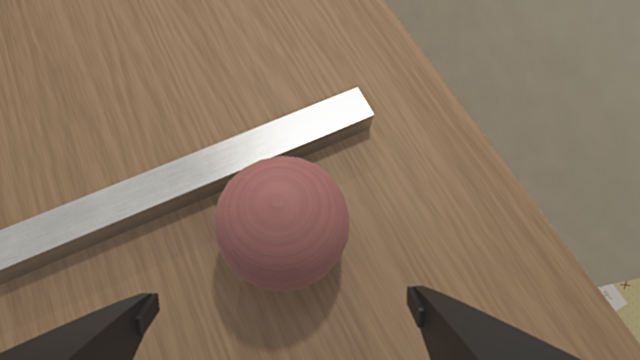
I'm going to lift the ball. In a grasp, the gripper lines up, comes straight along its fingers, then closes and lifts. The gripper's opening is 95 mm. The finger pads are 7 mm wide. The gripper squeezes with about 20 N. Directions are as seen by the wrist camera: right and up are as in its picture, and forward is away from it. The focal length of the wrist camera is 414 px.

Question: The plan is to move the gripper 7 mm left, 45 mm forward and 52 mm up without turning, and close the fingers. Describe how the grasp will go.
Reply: It slips out of the fingers as they lift.
